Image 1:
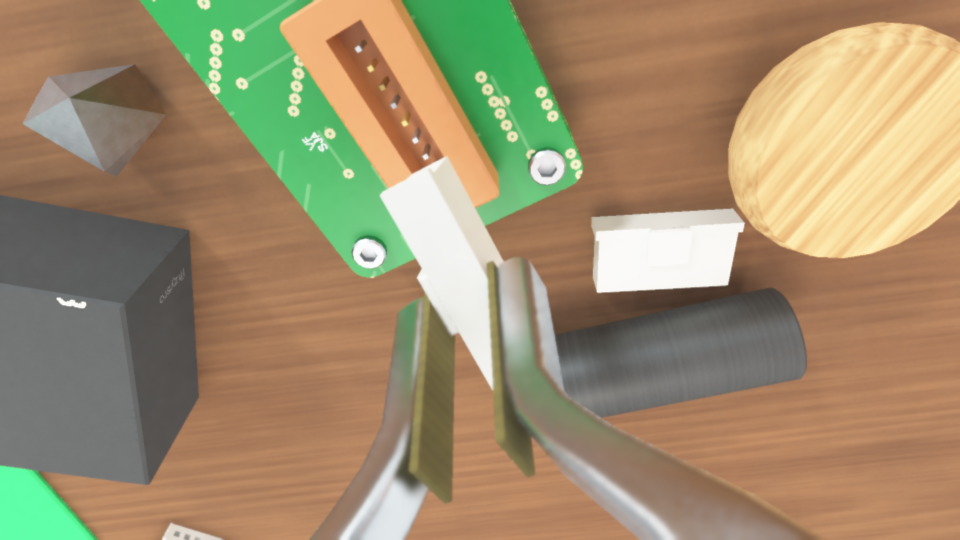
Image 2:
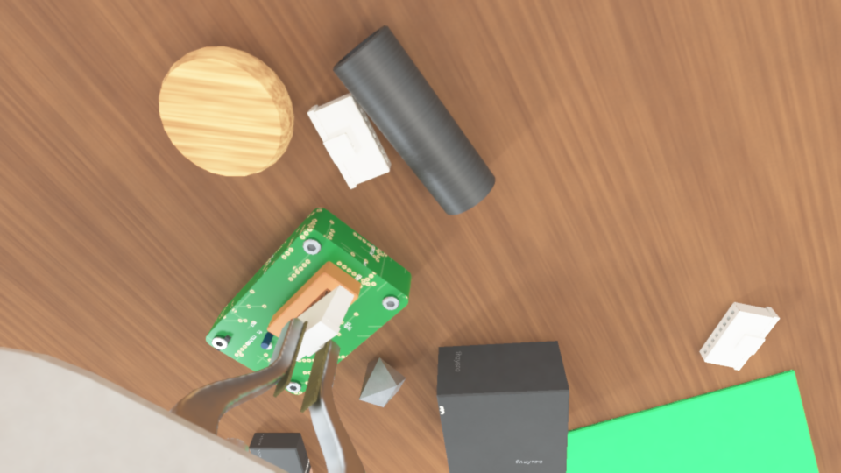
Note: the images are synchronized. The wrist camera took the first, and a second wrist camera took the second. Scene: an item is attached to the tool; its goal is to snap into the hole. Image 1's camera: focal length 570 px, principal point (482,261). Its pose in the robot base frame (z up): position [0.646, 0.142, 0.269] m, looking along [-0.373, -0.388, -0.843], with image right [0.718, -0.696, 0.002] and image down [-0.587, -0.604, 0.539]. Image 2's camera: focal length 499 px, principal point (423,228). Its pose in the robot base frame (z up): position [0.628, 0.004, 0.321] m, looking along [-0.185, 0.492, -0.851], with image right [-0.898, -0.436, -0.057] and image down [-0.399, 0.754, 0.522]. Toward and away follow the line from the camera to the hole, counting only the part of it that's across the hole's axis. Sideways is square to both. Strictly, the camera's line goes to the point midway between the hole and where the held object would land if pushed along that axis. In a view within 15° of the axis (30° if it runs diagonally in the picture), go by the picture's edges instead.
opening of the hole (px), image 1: (398,118)
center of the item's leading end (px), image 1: (476,252)
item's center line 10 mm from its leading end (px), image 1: (470,278)
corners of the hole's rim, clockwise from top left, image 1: (325,40), (360,19), (461,185), (429,201)
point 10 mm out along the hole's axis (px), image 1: (388,143)
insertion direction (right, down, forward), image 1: [0.00, -0.54, 0.84]
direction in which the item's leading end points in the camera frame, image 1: [0.07, -0.33, 0.94]
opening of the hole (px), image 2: (311,314)
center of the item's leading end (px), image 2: (324,306)
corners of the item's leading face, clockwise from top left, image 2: (296,317), (340,284), (354,295), (310,327)
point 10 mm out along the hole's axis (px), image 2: (303,334)
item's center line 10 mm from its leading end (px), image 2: (311,331)
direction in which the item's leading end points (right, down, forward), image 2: [0.25, -0.63, 0.74]
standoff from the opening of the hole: 13.9 mm
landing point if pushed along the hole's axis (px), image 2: (333,279)
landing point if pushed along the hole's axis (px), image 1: (477,206)

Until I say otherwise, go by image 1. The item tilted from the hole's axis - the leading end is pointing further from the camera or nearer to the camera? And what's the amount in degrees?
12.4 degrees further

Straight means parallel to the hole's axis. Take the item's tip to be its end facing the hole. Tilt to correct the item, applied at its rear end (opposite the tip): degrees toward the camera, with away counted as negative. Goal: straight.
-12.4°

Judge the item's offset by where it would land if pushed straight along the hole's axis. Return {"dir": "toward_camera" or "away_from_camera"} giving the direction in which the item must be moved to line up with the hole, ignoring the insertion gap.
{"dir": "toward_camera"}

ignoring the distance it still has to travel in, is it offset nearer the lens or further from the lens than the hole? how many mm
further from the lens, 12.0 mm

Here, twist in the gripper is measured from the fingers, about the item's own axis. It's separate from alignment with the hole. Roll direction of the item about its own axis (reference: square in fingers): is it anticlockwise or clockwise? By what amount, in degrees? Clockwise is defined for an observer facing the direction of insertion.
0.5 degrees anticlockwise

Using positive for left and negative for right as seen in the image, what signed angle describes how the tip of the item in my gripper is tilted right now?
-6.6°

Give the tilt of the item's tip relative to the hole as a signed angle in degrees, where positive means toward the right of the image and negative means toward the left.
+6.6°

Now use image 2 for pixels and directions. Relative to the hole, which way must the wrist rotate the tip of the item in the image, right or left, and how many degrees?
Left, 7.3 degrees

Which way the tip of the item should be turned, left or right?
It should be turned to the left.
